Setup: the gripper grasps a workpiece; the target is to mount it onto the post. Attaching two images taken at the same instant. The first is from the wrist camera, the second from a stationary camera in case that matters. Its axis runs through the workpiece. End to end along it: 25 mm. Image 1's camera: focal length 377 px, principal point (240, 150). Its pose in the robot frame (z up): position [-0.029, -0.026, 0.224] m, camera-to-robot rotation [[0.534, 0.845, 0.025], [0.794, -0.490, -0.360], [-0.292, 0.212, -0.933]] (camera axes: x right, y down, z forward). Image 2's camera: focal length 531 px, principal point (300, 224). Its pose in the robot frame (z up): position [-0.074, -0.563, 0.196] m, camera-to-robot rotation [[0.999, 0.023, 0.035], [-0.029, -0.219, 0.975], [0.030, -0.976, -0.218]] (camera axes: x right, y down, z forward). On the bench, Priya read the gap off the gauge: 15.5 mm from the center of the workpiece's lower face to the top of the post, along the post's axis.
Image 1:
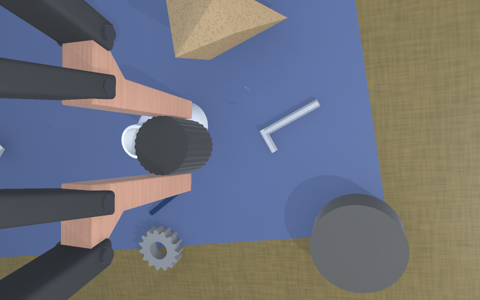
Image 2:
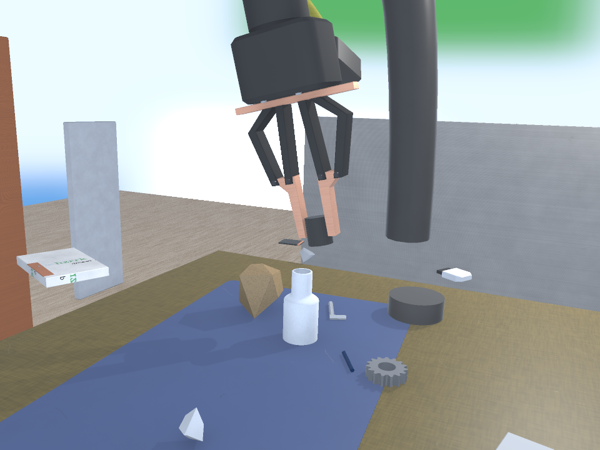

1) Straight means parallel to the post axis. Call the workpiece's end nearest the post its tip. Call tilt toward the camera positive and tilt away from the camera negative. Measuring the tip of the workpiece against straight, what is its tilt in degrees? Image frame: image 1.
-4.5°

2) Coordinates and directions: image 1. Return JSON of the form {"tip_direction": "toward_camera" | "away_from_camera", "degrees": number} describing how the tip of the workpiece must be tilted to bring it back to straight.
{"tip_direction": "toward_camera", "degrees": 4.5}

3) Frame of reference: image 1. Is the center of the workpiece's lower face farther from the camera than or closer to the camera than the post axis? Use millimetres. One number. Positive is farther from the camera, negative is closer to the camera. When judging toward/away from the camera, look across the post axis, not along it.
-35

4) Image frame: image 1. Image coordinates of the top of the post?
(135, 142)

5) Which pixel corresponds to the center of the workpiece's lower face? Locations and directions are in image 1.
(188, 145)

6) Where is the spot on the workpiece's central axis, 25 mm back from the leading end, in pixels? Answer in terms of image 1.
(160, 145)

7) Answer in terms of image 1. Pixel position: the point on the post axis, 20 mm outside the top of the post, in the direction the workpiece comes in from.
(111, 150)

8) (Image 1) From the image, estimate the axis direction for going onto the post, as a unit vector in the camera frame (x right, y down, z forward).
[0.29, -0.21, 0.93]

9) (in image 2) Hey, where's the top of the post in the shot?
(302, 271)

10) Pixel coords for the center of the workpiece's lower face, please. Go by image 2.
(320, 244)

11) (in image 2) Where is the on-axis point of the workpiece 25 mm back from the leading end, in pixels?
(316, 216)

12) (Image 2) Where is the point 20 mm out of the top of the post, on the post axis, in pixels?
(303, 248)

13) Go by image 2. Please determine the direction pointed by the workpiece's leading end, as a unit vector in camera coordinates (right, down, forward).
[0.15, 0.98, 0.11]

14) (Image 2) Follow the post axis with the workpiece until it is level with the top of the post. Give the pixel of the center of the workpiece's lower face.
(320, 260)

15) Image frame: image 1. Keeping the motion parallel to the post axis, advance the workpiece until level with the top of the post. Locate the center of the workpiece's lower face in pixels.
(202, 139)

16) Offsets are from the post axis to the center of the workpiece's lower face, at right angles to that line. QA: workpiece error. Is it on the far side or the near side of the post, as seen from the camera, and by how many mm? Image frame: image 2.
Far side, 33 mm

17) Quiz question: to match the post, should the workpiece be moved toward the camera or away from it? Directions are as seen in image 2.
Toward it
